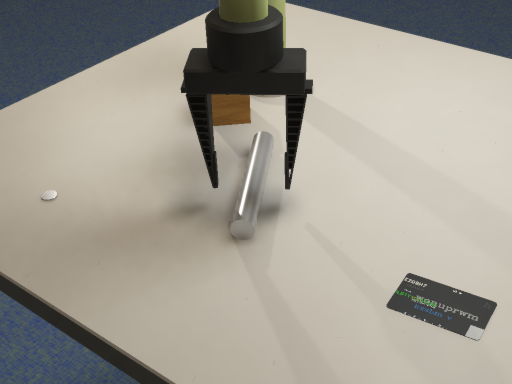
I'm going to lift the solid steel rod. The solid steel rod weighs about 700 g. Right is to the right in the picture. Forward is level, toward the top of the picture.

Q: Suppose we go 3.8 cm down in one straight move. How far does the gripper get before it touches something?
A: About 2.2 cm
